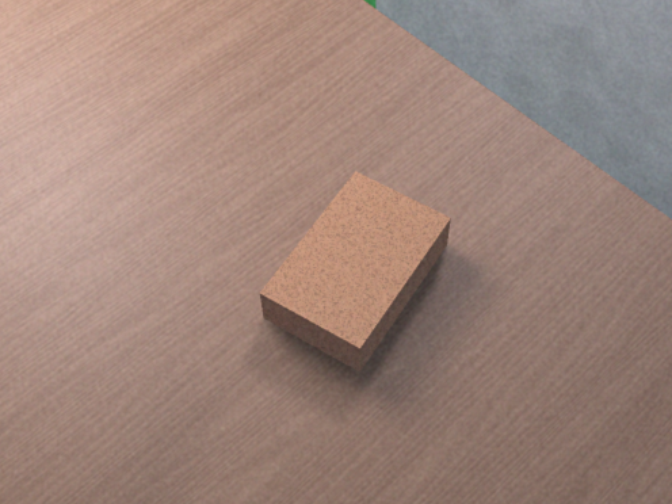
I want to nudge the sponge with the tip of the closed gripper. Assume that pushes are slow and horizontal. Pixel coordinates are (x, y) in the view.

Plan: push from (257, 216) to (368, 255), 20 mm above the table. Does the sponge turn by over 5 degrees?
Yes.
